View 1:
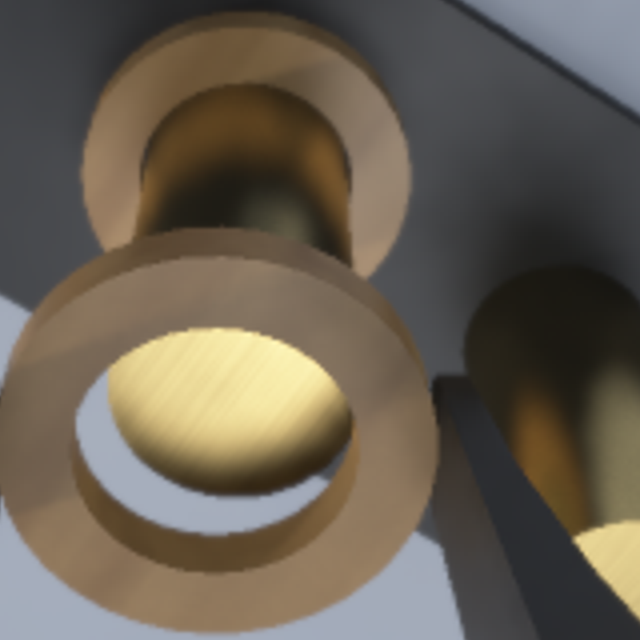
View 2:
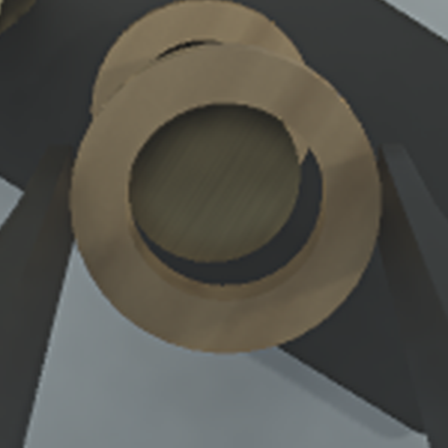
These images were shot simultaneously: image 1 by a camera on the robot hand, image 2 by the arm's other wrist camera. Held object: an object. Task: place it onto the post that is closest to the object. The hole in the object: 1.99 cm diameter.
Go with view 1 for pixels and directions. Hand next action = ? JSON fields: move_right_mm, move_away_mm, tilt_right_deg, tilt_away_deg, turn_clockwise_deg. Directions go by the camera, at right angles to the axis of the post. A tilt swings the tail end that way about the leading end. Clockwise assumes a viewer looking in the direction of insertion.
{"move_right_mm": 1.3, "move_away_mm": 0.5, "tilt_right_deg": -2, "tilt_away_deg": 0, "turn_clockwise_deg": 0}

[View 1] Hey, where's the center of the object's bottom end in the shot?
(214, 418)

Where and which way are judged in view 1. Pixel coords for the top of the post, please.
(234, 392)

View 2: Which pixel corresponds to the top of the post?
(211, 175)

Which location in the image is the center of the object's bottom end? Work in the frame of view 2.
(225, 191)

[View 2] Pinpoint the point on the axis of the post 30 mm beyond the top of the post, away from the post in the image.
(222, 260)

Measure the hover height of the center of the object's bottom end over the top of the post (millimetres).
4.5

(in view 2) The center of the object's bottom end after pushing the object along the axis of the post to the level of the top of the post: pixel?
(223, 180)

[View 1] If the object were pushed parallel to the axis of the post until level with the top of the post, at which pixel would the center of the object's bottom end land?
(217, 384)

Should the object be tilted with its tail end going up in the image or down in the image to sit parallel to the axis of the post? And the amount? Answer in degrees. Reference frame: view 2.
0°

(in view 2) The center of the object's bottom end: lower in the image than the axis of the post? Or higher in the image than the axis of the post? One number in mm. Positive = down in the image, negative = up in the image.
0.6
